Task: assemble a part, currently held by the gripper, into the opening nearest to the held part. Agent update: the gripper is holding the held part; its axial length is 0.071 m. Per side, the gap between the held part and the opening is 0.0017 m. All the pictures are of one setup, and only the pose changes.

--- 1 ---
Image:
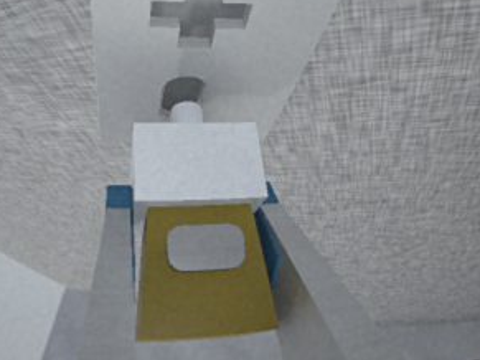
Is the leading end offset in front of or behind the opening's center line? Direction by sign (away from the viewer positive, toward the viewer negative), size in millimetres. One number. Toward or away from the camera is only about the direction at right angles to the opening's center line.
0
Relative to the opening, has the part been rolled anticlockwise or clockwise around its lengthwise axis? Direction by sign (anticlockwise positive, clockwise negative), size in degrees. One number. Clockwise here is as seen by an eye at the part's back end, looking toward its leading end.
0
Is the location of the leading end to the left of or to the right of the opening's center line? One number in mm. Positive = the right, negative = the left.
0
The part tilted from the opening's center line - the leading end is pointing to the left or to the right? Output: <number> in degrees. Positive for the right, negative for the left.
0

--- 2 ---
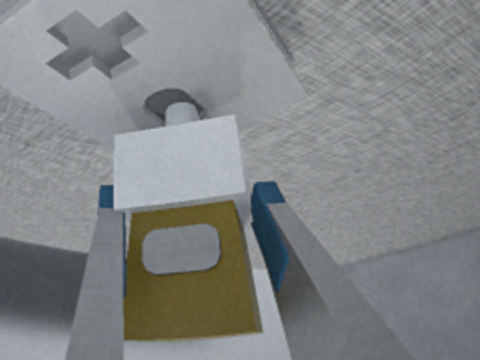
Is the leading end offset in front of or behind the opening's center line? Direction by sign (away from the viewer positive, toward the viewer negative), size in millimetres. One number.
4
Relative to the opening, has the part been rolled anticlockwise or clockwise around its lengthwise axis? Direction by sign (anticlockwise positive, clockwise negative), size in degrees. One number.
-17
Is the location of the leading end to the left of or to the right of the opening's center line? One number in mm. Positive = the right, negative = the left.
2
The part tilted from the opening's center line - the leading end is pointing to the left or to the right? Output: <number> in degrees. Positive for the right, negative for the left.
9

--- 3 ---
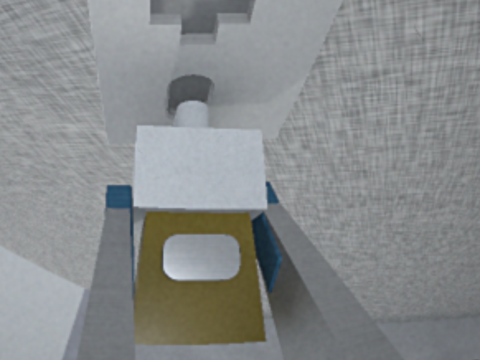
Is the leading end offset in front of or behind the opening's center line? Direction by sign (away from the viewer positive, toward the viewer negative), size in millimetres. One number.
1
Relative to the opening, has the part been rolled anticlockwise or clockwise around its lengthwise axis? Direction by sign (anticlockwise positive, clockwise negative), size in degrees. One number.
-3
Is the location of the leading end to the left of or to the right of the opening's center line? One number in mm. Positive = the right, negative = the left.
0
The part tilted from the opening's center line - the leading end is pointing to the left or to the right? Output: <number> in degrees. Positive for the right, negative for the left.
4

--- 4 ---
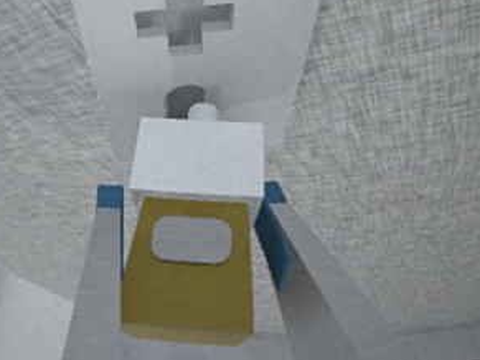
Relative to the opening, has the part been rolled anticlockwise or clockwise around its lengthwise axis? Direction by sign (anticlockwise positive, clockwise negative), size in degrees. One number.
0
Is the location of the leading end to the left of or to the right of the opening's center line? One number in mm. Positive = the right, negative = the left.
5
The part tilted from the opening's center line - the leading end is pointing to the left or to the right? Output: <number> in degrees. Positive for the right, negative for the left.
11

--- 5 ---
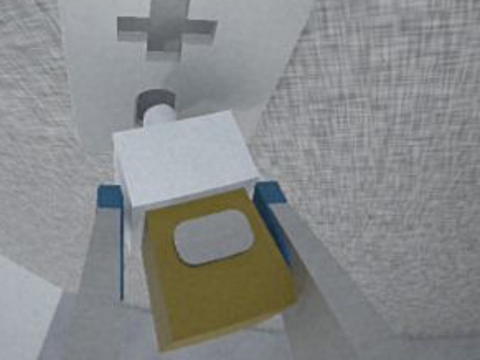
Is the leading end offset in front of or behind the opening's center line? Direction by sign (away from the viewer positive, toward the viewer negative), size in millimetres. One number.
-3
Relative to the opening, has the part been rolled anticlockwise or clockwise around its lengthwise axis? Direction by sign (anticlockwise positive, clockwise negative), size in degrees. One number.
0
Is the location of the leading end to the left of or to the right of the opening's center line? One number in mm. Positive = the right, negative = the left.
0
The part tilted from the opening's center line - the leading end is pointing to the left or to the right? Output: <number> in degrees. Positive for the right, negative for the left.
-15

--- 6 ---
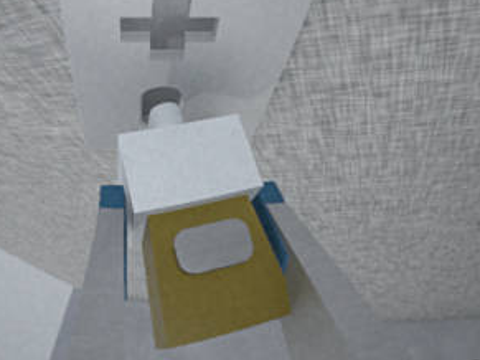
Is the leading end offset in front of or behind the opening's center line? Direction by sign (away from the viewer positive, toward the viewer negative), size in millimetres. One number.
-6
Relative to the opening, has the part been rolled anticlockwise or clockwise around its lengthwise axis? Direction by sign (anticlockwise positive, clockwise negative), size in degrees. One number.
-1
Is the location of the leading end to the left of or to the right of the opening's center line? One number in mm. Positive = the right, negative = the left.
0
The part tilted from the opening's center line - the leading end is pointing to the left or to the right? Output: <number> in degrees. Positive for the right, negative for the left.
-11

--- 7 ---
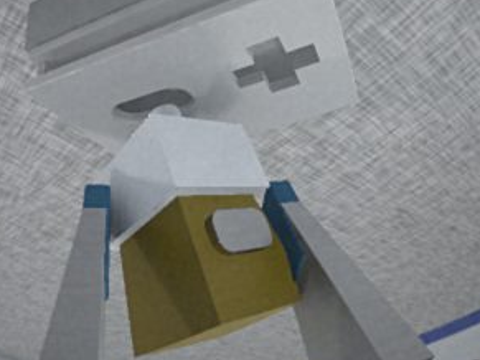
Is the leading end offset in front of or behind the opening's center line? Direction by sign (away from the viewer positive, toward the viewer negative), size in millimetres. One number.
6
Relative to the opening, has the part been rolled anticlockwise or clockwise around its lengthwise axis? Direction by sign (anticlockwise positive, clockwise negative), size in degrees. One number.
29
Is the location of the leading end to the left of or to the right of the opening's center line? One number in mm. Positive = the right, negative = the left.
0
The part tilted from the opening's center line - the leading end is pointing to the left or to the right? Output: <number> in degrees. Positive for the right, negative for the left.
-14
